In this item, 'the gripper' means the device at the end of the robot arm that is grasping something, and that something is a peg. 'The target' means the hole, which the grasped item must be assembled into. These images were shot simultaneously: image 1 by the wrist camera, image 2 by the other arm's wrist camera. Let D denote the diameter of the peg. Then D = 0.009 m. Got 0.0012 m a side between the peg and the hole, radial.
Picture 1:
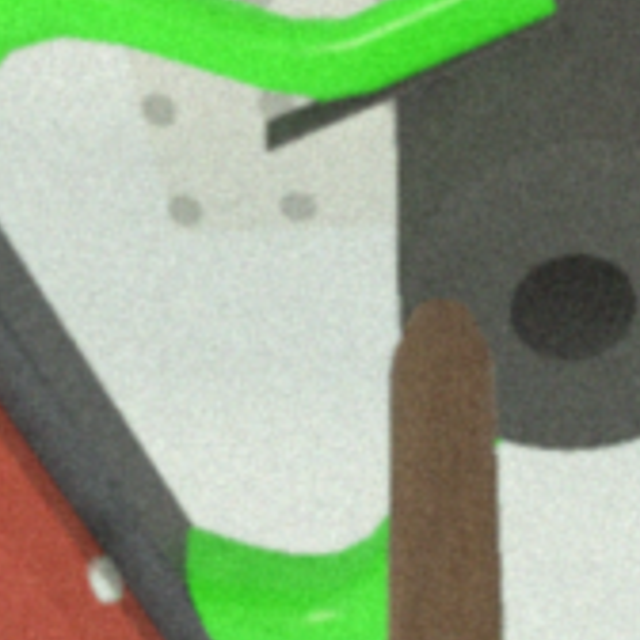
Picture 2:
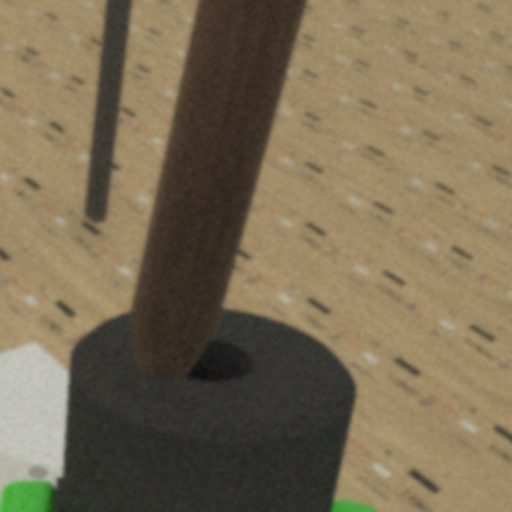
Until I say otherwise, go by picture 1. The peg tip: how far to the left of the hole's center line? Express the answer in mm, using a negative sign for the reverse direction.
12
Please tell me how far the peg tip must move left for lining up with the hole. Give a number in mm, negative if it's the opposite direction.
-12
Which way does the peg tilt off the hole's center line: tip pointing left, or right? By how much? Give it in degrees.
Right, 1°
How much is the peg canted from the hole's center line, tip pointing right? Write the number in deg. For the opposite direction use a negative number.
1
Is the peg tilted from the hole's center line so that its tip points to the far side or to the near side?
Near side
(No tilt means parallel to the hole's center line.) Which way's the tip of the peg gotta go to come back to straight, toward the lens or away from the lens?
Away
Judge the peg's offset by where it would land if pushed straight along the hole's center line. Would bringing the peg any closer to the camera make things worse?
Yes
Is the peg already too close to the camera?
Yes
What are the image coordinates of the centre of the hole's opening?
(573, 308)
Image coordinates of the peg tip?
(441, 323)
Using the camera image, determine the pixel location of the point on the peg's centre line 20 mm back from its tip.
(443, 487)
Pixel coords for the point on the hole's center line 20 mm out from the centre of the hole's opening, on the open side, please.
(590, 445)
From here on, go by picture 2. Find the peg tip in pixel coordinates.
(162, 364)
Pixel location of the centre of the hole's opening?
(204, 358)
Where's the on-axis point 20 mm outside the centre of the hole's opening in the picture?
(227, 187)
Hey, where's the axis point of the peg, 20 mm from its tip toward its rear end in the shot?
(207, 181)
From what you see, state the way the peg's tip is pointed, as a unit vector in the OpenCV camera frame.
[-0.17, 0.83, 0.53]
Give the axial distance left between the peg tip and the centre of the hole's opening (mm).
4 mm
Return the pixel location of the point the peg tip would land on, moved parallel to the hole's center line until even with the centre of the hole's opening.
(158, 398)
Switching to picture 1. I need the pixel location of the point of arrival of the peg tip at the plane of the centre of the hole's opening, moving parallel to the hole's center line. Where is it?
(440, 297)
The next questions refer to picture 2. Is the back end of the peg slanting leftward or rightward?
It slants rightward.
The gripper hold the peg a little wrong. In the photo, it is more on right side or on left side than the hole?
Left side
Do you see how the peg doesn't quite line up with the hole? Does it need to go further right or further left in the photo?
It needs to go further right.
